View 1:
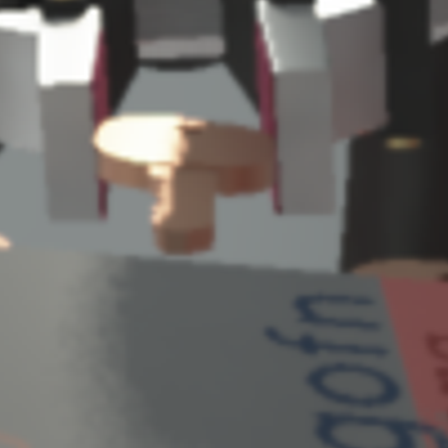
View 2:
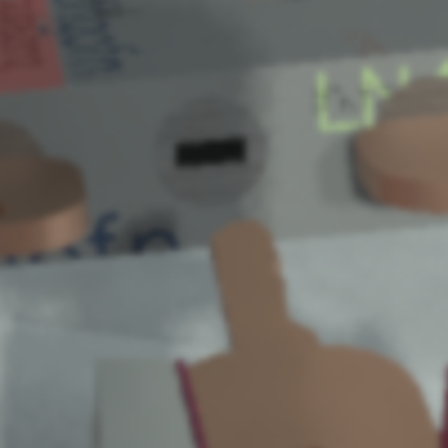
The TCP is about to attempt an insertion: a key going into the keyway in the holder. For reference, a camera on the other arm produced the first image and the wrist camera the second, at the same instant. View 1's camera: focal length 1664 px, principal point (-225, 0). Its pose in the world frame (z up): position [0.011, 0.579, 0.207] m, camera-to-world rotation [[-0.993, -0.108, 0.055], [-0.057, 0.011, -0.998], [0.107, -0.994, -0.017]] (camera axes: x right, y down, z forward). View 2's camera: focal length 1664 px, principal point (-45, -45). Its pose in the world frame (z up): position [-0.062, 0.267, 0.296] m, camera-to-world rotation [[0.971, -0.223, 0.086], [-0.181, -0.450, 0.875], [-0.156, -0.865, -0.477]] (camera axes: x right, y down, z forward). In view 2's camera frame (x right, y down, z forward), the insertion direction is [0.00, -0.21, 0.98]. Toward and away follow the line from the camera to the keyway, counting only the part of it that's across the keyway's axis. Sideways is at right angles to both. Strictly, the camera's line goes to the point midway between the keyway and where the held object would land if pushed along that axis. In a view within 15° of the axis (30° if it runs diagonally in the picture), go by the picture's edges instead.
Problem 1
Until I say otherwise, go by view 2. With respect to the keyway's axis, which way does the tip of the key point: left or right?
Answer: right
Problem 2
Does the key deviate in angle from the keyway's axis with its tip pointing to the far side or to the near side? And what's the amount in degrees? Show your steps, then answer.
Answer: Tip at (246, 232)
30 mm back along its center line: (288, 395)
If it were straight, that would be at (303, 359)
The difference has a component of 28.7 px to the far side
At about 10.51 px/mm, that's 28.7 / 10.51 = 2.7 mm
Its back end leans asin(2.7 / 30) = 5° that way, so its tip points to the near side
Answer: near side, 5°
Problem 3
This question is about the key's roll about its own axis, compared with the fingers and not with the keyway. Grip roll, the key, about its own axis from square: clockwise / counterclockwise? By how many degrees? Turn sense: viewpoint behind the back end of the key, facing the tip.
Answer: counterclockwise, 6°
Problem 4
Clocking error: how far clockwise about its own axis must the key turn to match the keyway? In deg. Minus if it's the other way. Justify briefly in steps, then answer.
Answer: Across its tip, its midline runs from (234, 232) to (257, 231)
Matched to the keyway, that would run from (234, 233) to (257, 231)
So it's rolled about 1° clockwise
Answer: -1
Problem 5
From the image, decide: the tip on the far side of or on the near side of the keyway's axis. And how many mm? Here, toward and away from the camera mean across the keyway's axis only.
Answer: 0.0 mm
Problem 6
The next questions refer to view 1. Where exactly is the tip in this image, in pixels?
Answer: (174, 242)
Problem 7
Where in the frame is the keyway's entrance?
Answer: (176, 360)
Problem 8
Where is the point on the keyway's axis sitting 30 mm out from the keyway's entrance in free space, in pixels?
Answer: (174, 225)
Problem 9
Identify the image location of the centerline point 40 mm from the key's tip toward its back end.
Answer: (186, 146)
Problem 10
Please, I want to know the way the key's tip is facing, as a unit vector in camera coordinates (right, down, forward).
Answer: [-0.26, 0.17, -0.95]
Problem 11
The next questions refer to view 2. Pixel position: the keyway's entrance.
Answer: (210, 152)
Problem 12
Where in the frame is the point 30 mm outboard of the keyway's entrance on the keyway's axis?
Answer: (253, 247)
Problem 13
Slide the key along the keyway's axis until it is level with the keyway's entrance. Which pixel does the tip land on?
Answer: (210, 152)
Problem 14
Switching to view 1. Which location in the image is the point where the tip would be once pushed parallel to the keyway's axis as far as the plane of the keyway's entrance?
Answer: (176, 360)
